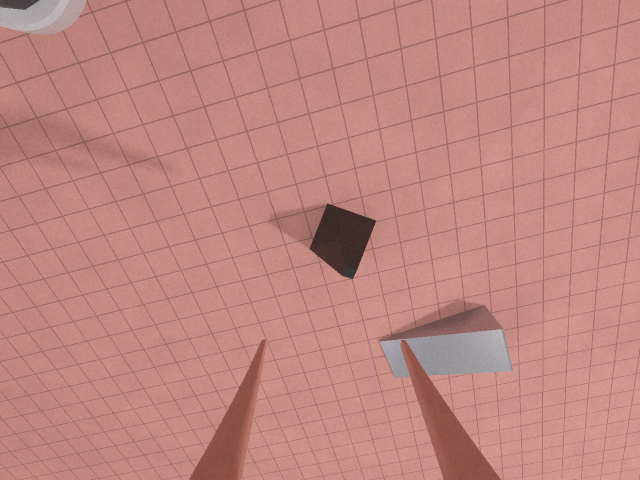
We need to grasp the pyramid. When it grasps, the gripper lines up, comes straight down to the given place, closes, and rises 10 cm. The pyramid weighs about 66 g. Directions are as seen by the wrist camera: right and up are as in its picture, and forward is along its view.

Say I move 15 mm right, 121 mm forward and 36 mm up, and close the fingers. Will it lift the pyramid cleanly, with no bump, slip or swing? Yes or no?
Yes

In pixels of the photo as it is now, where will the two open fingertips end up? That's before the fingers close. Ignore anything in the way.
(308, 252) and (383, 253)

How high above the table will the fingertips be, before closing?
50 mm

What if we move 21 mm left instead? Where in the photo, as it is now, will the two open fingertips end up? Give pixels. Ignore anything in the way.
(220, 342) and (355, 342)

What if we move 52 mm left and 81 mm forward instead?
(210, 307) and (298, 307)
